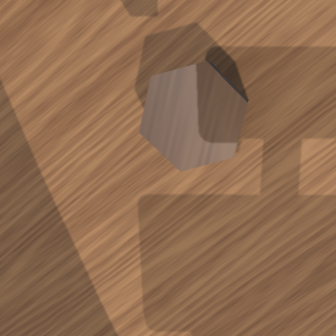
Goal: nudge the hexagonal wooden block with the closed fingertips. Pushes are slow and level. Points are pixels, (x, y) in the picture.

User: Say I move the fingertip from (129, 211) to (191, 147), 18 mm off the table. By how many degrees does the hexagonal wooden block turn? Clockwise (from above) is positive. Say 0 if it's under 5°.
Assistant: -18
